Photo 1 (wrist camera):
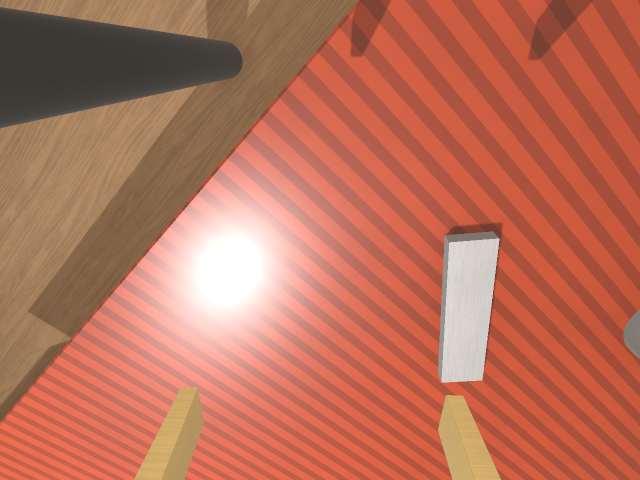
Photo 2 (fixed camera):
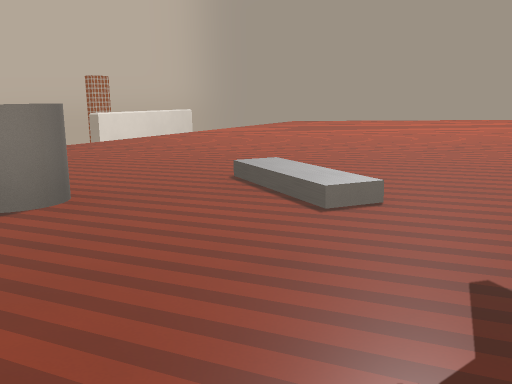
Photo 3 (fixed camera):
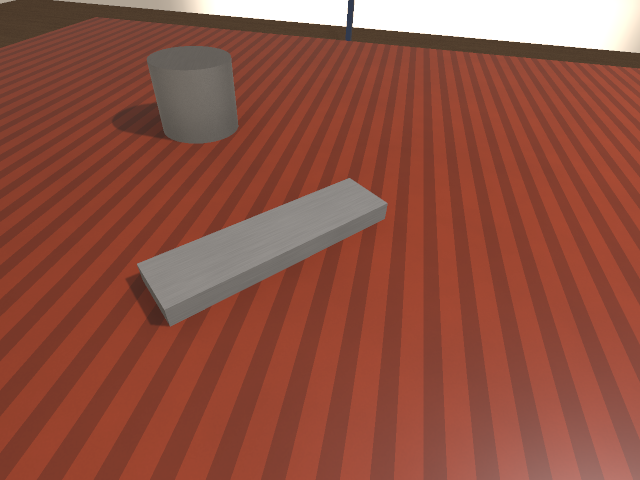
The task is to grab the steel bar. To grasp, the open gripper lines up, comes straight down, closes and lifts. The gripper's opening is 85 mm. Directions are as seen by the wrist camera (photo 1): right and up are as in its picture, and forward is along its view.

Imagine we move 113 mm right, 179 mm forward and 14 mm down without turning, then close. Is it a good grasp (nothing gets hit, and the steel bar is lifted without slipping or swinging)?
Yes.

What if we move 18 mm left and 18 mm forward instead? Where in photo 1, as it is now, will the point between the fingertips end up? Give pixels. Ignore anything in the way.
(276, 388)

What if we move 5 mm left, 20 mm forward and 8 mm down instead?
(308, 407)

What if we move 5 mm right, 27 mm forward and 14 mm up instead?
(331, 347)

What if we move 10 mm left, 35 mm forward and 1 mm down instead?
(299, 376)

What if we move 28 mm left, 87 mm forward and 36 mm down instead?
(273, 404)

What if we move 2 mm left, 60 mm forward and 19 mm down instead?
(316, 393)
